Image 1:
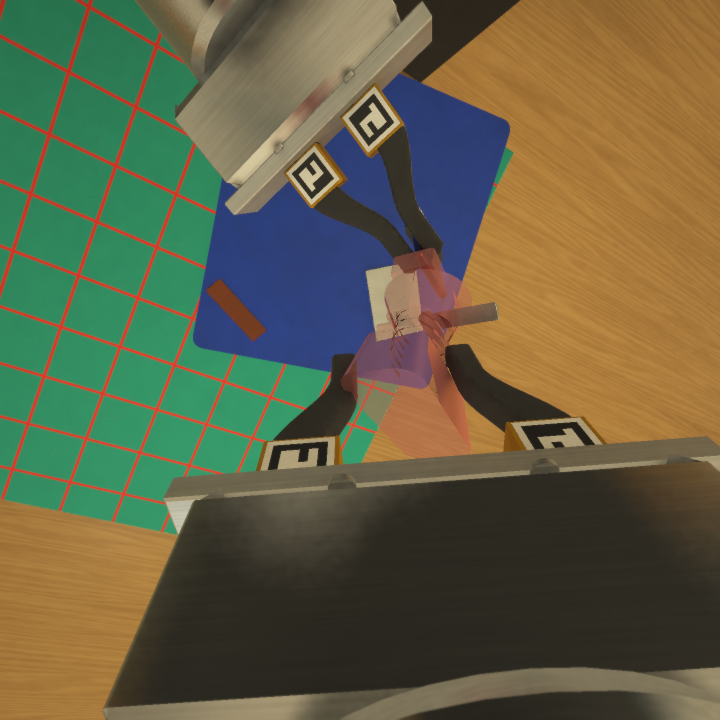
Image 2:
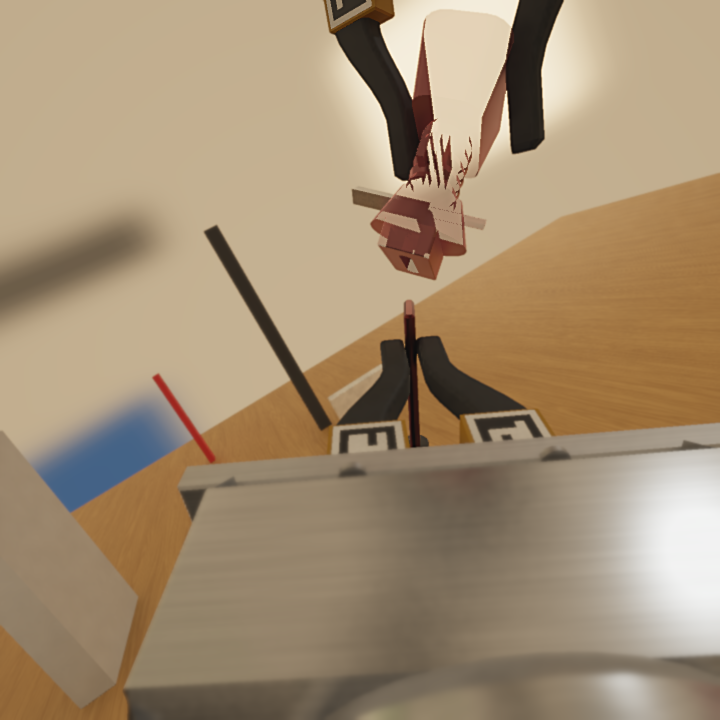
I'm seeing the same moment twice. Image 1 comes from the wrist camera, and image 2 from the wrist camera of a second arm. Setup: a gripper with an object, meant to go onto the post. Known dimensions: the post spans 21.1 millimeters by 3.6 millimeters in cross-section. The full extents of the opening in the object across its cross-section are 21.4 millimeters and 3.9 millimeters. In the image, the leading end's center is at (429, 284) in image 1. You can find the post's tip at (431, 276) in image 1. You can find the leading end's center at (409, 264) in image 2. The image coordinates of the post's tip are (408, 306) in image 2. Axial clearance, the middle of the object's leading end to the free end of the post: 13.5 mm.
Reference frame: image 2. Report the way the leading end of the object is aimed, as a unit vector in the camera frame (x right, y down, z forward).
[-0.30, 0.95, 0.06]

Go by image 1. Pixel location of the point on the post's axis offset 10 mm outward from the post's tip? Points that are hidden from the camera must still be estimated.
(433, 285)

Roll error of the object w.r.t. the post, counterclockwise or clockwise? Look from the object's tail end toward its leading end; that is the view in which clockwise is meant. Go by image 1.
clockwise

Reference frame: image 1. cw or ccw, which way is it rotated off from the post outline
cw

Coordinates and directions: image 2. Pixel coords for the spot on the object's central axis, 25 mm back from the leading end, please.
(435, 184)

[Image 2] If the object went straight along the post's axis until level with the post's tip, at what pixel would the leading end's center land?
(411, 307)

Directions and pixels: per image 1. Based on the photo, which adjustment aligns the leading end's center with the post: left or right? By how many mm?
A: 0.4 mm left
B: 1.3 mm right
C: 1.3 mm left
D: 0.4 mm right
B

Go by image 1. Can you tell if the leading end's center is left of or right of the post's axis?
left

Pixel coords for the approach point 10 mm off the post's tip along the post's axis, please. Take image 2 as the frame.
(407, 275)

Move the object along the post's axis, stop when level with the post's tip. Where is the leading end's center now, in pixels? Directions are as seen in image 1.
(427, 273)

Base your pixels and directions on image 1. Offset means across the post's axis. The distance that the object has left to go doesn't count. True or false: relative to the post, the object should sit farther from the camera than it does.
True

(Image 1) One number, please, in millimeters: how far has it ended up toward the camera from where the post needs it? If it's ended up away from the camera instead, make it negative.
+1.7 mm

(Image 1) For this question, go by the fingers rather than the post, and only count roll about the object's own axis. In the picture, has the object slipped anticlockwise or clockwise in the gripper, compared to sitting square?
anticlockwise

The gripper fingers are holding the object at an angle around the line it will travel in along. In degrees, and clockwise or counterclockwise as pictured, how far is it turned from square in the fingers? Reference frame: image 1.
24 degrees, counterclockwise

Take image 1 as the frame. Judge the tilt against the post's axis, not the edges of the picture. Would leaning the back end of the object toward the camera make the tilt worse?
No

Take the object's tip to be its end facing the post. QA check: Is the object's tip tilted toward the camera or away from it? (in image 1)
The tip is tilted 25° toward the camera.

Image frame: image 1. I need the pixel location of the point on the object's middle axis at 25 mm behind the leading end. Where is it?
(422, 340)

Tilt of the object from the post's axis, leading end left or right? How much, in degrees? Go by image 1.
13 degrees right

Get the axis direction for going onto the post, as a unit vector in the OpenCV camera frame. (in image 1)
[0.09, -0.47, 0.88]
